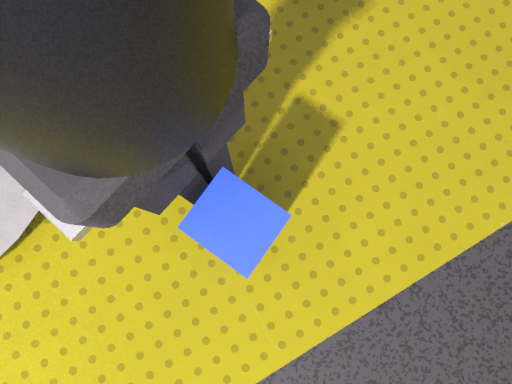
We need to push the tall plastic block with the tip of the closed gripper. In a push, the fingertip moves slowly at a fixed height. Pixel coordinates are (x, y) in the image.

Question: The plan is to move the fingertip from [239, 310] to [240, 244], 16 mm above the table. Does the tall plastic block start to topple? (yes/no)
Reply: no
